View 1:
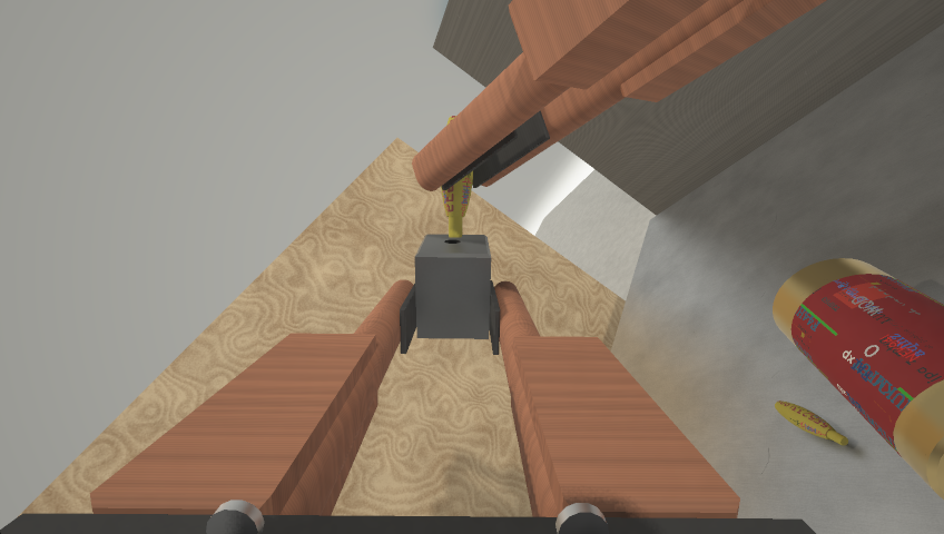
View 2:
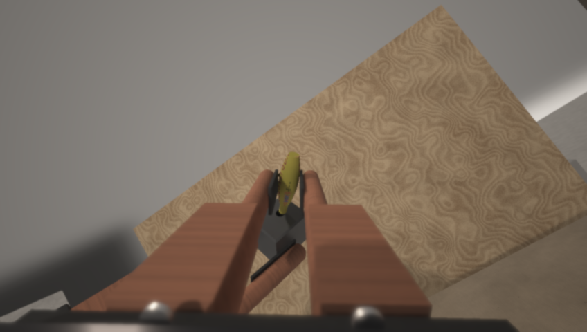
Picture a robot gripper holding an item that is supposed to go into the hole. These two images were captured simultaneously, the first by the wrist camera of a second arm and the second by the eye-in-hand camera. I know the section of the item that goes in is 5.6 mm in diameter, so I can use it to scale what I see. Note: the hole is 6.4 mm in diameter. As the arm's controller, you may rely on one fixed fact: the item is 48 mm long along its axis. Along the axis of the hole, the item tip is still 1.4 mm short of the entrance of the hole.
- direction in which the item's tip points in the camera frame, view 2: [-0.17, 0.85, 0.50]
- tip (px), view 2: (282, 211)
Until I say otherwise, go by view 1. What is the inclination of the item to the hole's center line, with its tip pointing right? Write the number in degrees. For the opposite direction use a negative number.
-1.1
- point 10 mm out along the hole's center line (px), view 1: (452, 217)
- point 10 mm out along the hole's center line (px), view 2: (279, 204)
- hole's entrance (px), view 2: (280, 213)
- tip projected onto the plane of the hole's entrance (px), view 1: (455, 240)
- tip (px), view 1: (455, 237)
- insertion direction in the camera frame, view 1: [-0.02, 0.95, 0.30]
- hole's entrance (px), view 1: (452, 241)
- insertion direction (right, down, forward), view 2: [0.00, 0.76, 0.65]
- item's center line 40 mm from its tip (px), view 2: (291, 164)
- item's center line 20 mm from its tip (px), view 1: (456, 187)
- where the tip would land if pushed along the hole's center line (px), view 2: (282, 212)
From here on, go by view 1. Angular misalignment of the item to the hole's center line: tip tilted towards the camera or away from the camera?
towards
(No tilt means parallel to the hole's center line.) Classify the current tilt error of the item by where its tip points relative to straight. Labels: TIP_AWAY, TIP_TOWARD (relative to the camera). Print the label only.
TIP_TOWARD
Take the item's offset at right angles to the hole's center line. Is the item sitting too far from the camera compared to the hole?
Yes
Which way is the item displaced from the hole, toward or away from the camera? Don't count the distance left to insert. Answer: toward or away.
away
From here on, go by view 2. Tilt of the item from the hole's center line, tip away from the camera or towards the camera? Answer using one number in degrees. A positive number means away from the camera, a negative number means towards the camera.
-9.1
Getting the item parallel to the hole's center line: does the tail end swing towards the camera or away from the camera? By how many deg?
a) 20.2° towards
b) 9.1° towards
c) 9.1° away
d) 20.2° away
b
